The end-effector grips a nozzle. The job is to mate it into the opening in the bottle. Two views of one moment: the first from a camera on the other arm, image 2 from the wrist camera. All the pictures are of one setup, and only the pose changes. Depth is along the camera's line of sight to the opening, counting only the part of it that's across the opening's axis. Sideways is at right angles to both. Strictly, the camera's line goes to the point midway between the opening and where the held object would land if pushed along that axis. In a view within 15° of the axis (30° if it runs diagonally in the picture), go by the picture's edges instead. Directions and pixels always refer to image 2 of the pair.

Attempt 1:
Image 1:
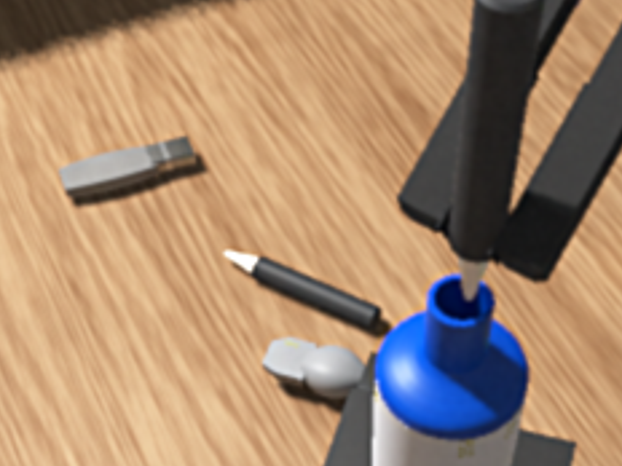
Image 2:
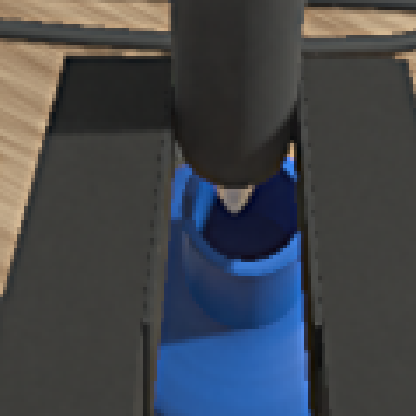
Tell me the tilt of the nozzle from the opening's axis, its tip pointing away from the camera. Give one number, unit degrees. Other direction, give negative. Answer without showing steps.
0.0

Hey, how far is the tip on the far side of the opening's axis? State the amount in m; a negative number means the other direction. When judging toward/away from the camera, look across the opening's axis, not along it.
-0.0004
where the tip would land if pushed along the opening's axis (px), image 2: [234, 209]

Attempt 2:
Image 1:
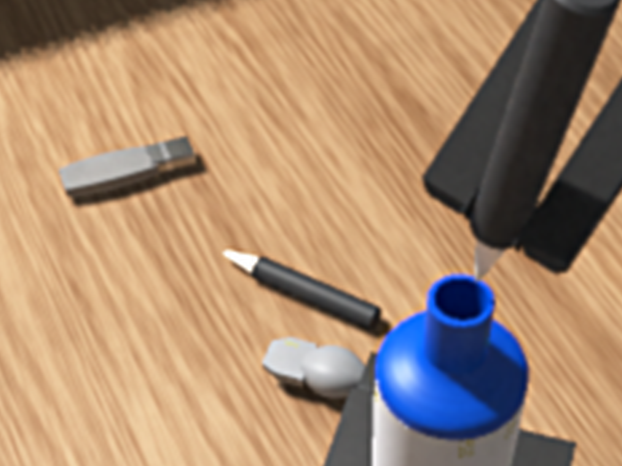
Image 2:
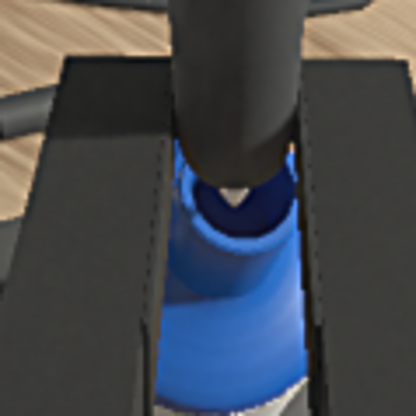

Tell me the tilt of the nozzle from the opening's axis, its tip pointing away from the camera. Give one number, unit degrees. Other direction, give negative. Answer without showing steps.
3.3

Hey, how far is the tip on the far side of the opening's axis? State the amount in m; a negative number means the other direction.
-0.0039
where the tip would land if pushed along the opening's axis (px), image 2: [227, 213]

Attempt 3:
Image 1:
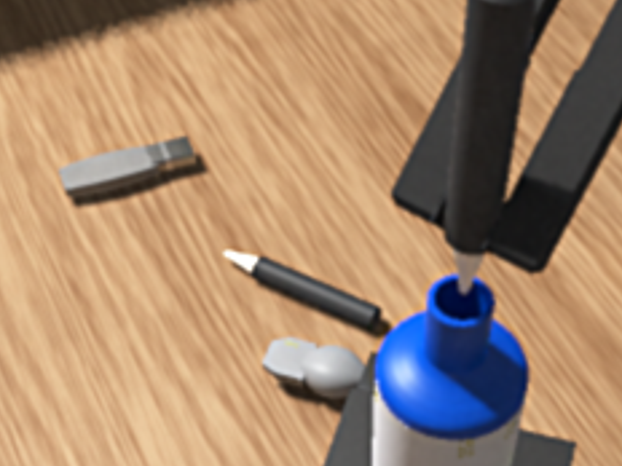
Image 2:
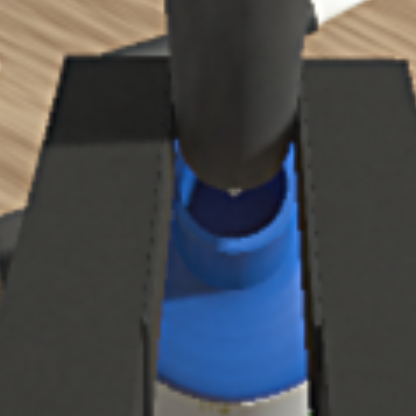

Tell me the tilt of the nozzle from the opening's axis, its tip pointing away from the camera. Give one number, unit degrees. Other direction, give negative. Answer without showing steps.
-0.1

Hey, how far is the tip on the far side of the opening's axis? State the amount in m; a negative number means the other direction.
-0.0010
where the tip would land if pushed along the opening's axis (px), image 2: [234, 192]

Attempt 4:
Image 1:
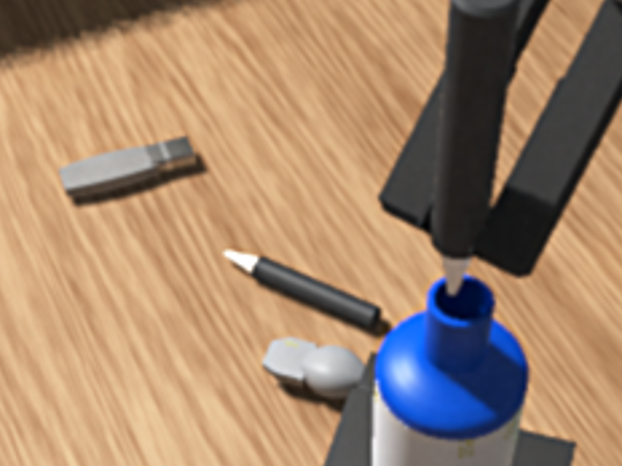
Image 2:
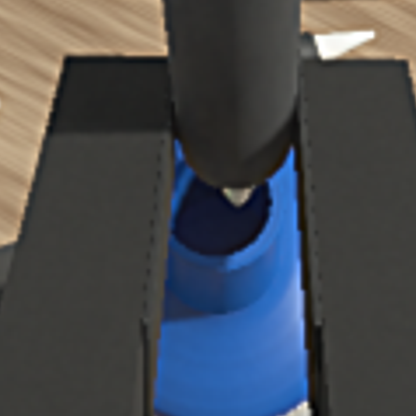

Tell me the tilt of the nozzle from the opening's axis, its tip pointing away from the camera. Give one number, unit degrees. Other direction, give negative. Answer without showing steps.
-1.4

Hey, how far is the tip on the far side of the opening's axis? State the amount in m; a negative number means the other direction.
0.0000
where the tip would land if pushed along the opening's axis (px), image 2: [238, 199]
